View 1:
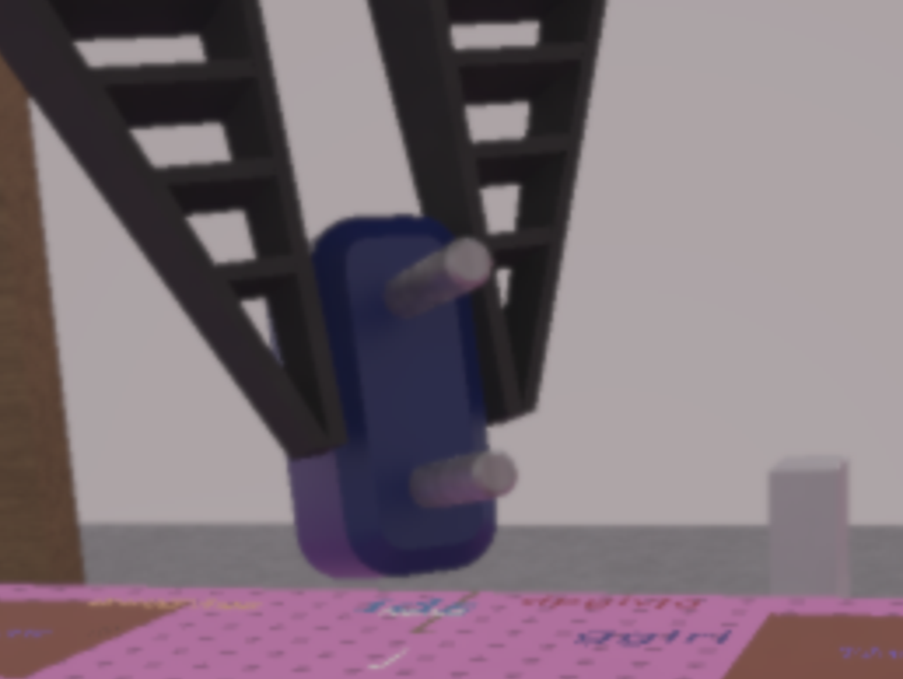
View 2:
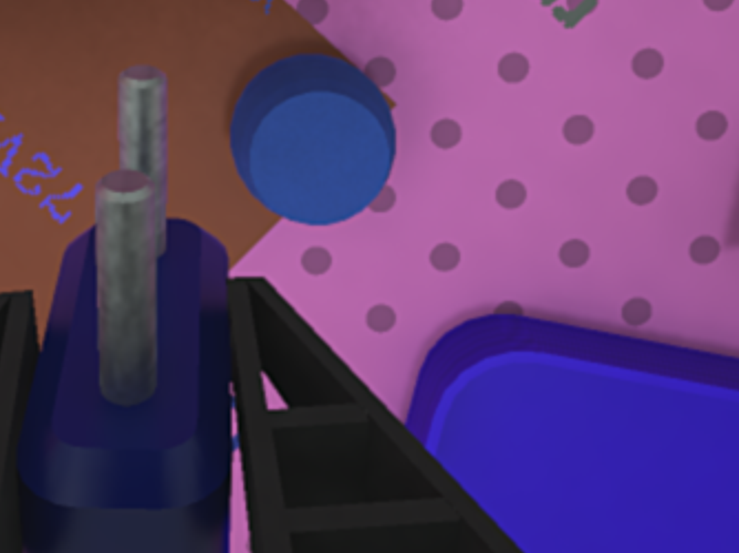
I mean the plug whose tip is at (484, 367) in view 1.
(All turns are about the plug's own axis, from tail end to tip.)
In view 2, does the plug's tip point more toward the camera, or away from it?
toward
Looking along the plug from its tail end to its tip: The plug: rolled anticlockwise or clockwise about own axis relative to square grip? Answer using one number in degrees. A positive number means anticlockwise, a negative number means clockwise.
4
